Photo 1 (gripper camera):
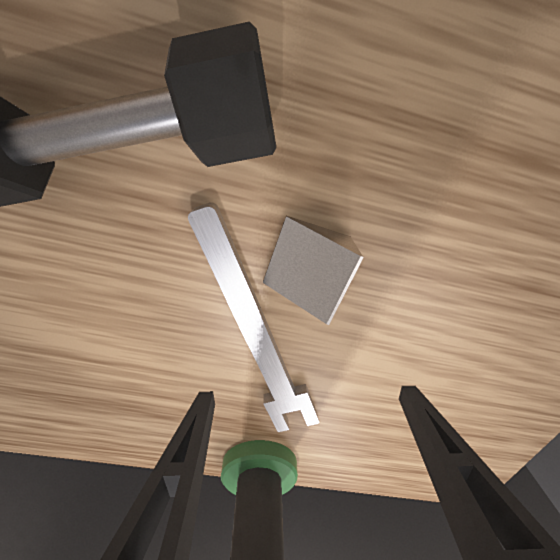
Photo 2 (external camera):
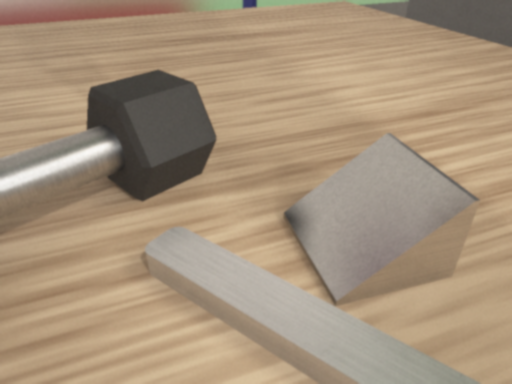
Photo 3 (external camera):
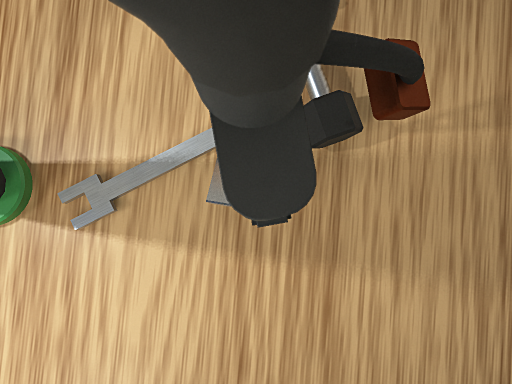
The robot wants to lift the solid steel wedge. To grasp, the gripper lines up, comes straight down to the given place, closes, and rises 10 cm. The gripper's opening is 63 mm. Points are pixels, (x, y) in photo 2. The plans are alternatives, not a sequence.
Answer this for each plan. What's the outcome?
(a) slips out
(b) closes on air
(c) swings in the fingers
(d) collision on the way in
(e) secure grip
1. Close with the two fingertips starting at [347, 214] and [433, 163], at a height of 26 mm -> a
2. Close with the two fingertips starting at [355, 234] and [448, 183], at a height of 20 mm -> a
